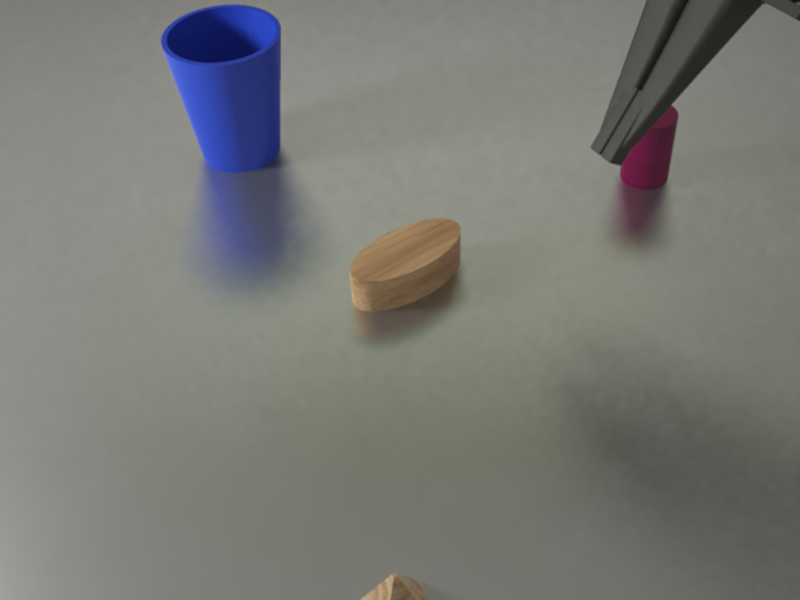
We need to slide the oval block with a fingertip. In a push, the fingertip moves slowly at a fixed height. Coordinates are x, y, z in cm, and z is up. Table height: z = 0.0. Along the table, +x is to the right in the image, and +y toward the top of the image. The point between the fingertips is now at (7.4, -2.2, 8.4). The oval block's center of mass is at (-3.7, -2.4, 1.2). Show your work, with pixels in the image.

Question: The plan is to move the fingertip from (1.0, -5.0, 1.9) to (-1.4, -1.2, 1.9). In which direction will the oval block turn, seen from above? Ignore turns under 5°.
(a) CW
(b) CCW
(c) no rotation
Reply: Center of mass: (406, 264)
Path: (487, 282) to (443, 240)
Looking along the push, its line passes 2.6 cm right of the center of mass.
Pushing on the right turns it counterclockwise.
Answer: b
